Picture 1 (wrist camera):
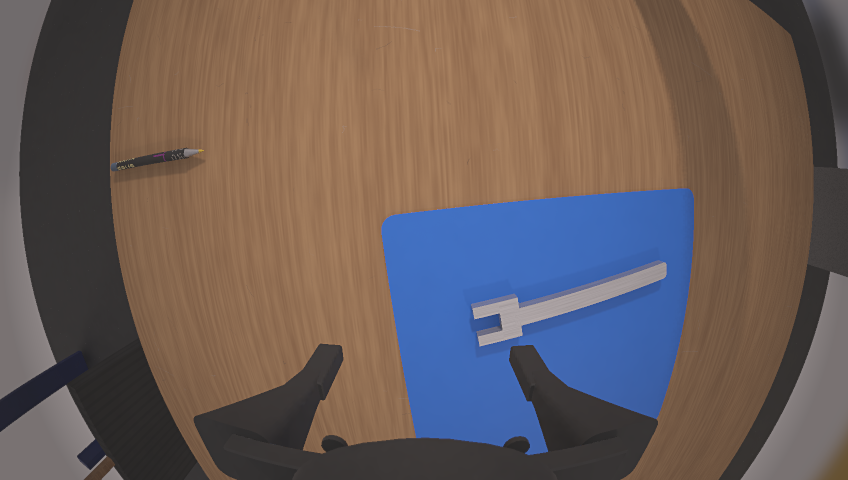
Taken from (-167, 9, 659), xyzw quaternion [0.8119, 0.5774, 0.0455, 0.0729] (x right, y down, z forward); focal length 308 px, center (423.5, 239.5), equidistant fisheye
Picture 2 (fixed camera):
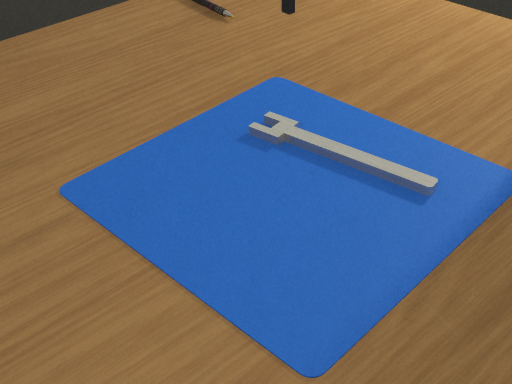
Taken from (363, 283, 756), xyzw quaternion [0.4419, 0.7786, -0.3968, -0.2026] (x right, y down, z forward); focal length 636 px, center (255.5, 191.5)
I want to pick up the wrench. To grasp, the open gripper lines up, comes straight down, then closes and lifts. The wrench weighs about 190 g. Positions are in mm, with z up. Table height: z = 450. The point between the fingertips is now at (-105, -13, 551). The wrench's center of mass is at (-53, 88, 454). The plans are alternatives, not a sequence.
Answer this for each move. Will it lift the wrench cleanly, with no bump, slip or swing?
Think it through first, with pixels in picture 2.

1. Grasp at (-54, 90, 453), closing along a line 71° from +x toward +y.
Open fingertips: (307, 135) and (363, 168)
Their height above the table: 3 mm
Way in: a finger hits the wrench at (368, 162).
Answer: No.

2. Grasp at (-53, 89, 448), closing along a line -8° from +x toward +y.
Open fingertips: (309, 175) and (354, 139)
Their height above the table: -2 mm
Way in: a finger hits the table at (312, 174).
Answer: No.

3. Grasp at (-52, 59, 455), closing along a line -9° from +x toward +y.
Open fingertips: (277, 157) and (324, 124)
Their height above the table: 5 mm
Way in: clear.
The fingers overlap it by 3 mm from their tips.
Width at the pads: 14 mm
Once gripped, the pads press on it about 5° from head-on.
Weight: about 190 g
Center of mass: (331, 149), 28 mm horizontally from the middle of where it's gripped
The pads can hold that.
Answer: Yes.

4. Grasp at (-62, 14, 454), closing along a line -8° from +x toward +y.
Open fingertips: (239, 140) and (286, 109)
Their height above the table: 4 mm
Way in: clear.
The fingers overlap it by 4 mm from their tips.
Width at the pads: 31 mm
Once gripped, the pads press on it head-on.
Weight: about 190 g
Center of mass: (331, 149), 74 mm horizontally from the middle of where it's gripped
The pads can hold that.
Answer: Yes.

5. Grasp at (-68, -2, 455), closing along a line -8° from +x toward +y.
Open fingertips: (228, 131) and (274, 101)
Their height above the table: 5 mm
Way in: clear.
Between the pads: nothing. They close 9 mm to the side of it.
Answer: No.

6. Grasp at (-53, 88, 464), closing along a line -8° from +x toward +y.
Open fingertips: (309, 158) and (354, 123)
Their height above the table: 14 mm
Way in: clear.
Between the pads: nothing. They close 6 mm short of it.
Answer: No.
